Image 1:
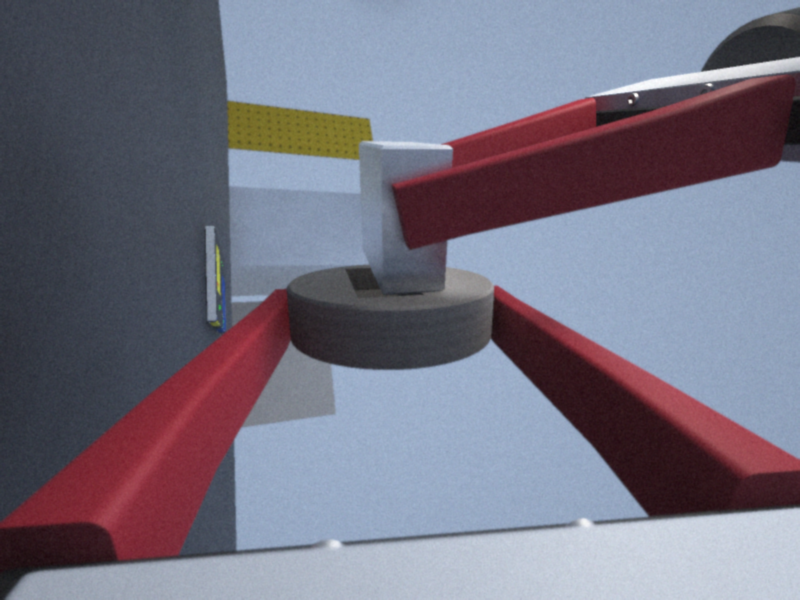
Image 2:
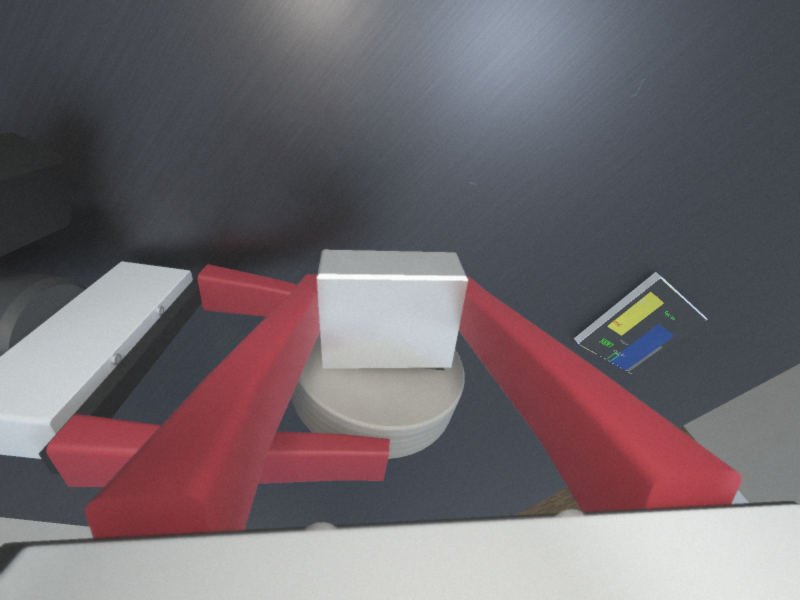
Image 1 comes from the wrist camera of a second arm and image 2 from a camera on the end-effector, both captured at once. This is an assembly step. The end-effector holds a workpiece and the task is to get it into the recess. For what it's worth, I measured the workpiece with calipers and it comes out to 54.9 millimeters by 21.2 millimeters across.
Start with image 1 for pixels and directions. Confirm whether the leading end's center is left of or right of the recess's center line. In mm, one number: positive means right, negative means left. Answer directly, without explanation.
8
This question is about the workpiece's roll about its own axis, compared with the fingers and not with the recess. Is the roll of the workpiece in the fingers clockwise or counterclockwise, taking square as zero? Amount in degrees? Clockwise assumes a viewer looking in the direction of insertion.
0°
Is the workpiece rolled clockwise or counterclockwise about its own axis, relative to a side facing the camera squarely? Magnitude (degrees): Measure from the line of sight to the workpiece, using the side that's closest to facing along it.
counterclockwise, 12°
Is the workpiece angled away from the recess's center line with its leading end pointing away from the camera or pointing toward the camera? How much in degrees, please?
away, 9°
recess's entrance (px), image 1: (378, 279)
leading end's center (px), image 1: (397, 268)
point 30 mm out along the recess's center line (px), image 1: (376, 201)
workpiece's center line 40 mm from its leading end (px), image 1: (397, 161)
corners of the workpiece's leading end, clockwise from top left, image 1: (364, 251), (406, 249), (440, 291), (385, 295)
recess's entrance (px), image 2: (384, 347)
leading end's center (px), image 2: (386, 352)
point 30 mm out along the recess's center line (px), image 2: (397, 296)
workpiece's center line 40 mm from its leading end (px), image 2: (391, 276)
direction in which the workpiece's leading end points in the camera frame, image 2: [-0.07, 0.82, 0.56]
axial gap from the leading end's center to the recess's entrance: 4 mm
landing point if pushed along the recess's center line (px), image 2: (384, 359)
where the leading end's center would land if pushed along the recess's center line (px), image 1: (397, 278)
